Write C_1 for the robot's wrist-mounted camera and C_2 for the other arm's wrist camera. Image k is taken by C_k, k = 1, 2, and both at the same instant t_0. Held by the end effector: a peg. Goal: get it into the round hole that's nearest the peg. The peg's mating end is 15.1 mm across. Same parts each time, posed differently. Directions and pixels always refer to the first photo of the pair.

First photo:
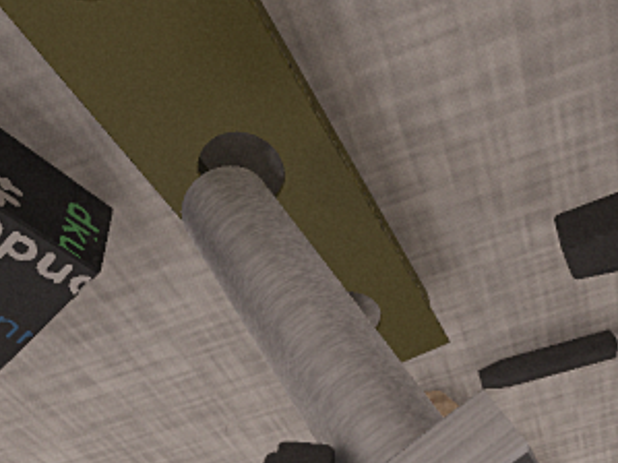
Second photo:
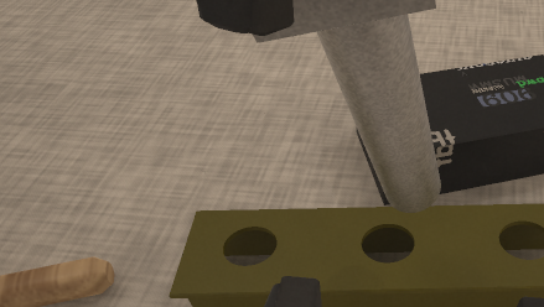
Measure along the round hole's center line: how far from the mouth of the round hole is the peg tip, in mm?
24 mm

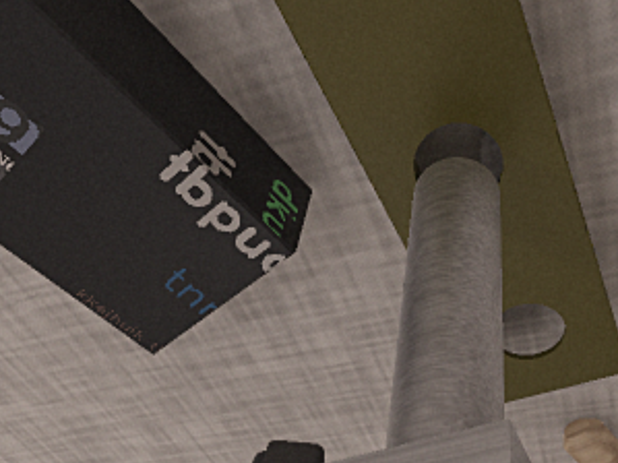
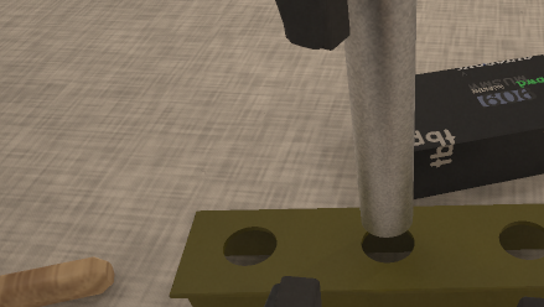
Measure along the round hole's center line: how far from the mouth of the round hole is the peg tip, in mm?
10 mm

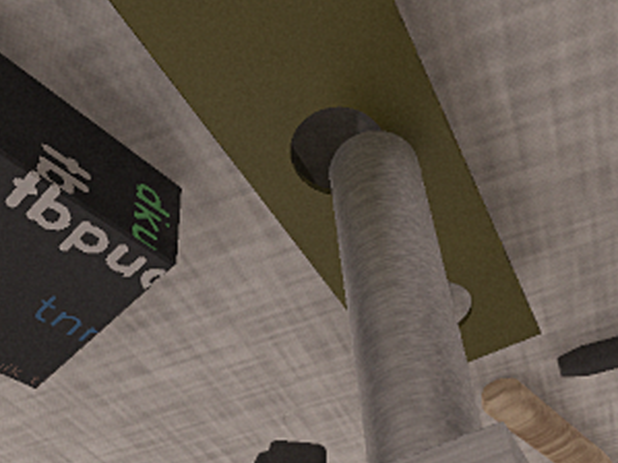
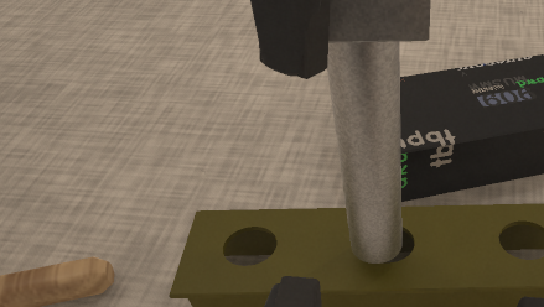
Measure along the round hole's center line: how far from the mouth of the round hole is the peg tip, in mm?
4 mm

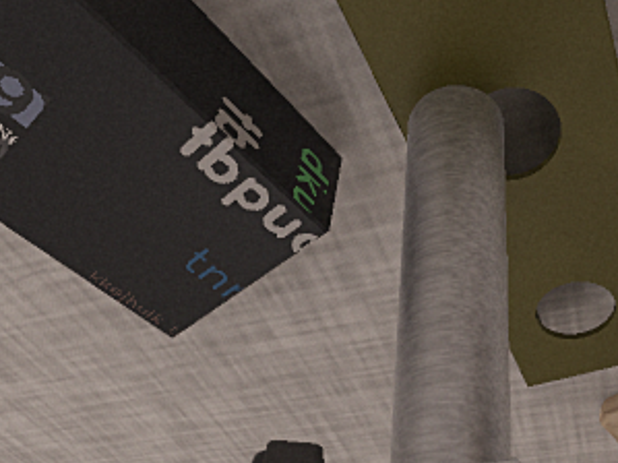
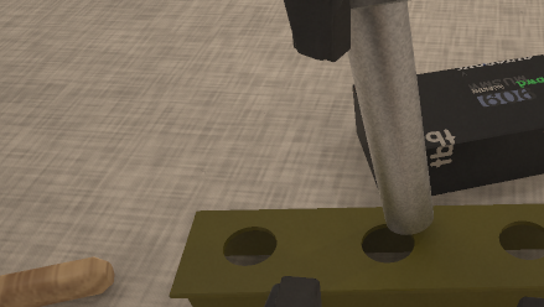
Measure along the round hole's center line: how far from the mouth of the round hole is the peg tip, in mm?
4 mm
